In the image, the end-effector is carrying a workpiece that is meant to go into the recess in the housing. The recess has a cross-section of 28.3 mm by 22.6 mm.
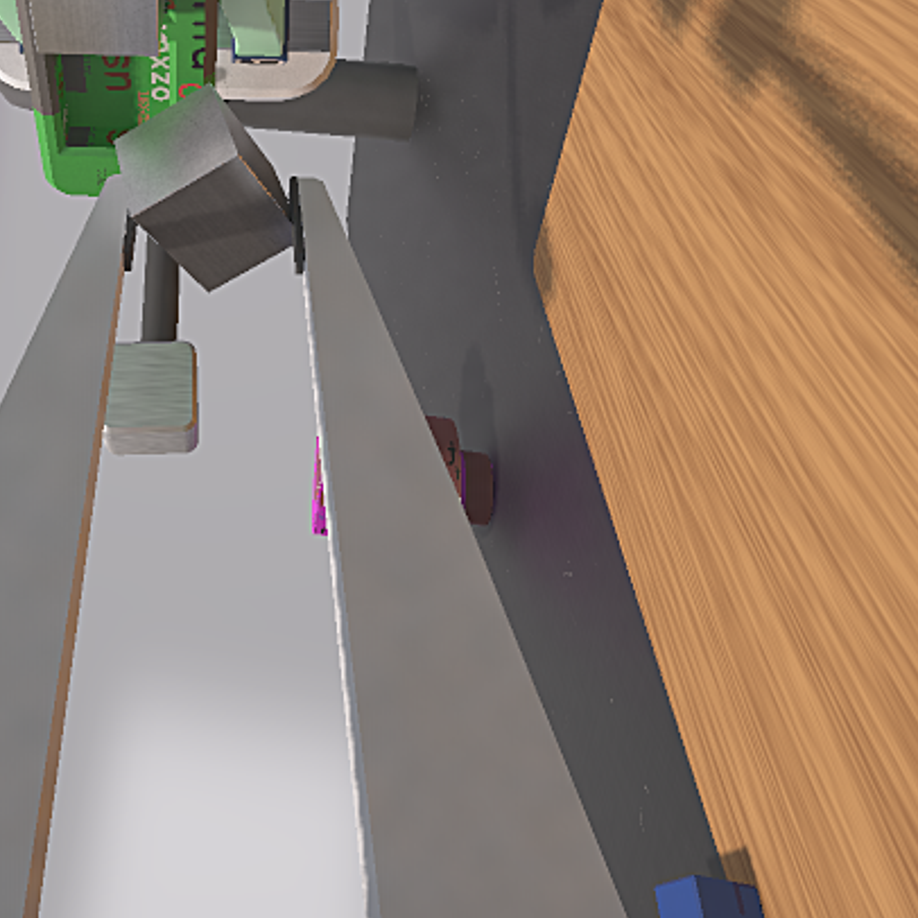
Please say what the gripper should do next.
Swing the workpiece's back end 13.6° left and 4.9° away from the camera, pivoting on its leading end. Twist it 30.5° clockwise, as seen from its back end. Move the workpiece 17.5 mm left and 1.7 mm towards the camera. Then slide it straight in.

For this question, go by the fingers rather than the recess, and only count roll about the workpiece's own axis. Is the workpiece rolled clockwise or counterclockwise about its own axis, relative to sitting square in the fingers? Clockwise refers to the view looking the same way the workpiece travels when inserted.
Counterclockwise

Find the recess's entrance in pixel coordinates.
(113, 101)

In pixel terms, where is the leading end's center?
(196, 153)

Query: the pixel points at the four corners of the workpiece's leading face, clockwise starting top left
(113, 140), (209, 81), (273, 166), (185, 217)

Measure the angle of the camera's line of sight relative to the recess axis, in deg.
40.9

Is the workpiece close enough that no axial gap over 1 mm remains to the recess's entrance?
No

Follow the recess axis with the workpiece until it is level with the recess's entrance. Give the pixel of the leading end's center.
(198, 116)

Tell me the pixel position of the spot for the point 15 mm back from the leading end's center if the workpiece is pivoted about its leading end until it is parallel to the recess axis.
(194, 211)

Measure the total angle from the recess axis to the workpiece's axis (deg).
14.4
